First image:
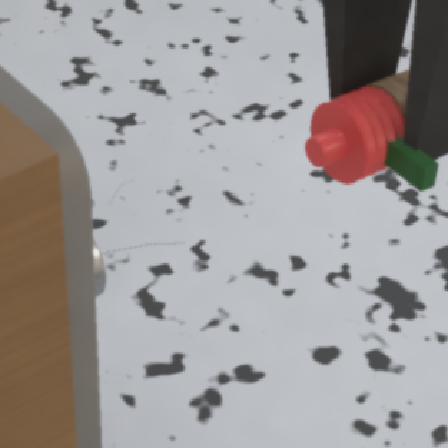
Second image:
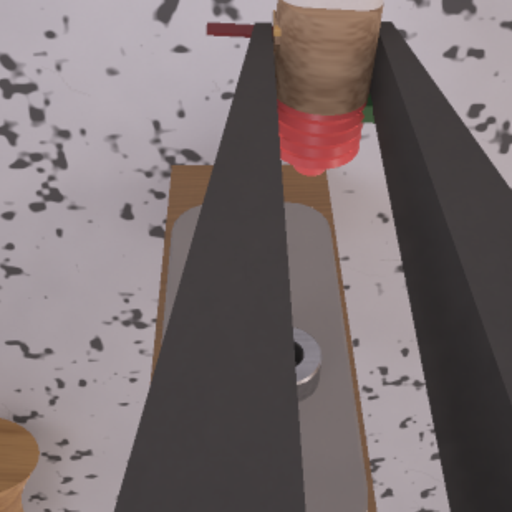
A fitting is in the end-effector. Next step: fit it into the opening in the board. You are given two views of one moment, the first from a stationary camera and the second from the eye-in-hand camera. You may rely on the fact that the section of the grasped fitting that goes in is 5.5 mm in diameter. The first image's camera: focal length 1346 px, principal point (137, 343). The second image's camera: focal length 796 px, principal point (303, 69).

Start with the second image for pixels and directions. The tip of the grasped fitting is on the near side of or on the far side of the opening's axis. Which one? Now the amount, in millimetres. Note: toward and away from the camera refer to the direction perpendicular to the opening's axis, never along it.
Far side, 0.5 mm
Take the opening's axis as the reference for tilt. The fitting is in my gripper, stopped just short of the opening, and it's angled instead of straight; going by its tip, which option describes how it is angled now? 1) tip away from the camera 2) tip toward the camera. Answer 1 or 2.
2
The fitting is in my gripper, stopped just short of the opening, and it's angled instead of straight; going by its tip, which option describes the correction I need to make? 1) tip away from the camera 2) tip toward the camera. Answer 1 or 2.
1
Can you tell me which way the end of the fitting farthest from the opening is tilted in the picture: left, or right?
Right
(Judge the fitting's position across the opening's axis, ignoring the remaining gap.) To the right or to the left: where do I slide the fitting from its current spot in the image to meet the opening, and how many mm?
To the left, 1.7 mm
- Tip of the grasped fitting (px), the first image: (314, 152)
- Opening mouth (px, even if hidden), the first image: (83, 255)
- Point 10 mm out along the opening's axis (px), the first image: (134, 230)
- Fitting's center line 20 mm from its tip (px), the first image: (401, 117)
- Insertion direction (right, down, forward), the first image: [-0.81, 0.43, -0.41]
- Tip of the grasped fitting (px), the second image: (309, 165)
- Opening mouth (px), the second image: (286, 353)
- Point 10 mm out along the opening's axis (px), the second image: (289, 319)
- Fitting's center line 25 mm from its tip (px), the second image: (326, 30)
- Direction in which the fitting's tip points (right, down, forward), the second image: [-0.10, 0.86, 0.51]
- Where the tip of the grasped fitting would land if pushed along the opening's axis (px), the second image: (295, 352)
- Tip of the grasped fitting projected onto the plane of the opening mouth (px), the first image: (89, 262)
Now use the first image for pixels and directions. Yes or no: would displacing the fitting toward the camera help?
No
